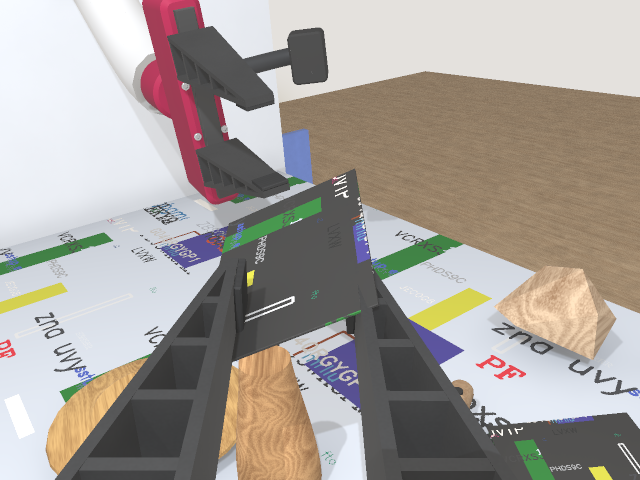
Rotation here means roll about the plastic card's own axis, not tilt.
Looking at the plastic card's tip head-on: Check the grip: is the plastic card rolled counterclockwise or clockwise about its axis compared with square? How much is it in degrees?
26° clockwise

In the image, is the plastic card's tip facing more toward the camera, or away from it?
away

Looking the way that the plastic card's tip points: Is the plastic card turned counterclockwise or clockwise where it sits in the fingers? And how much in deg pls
26° counterclockwise

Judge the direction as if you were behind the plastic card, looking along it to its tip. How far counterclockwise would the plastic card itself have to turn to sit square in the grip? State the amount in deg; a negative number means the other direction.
-26

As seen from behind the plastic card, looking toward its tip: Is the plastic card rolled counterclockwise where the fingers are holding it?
yes
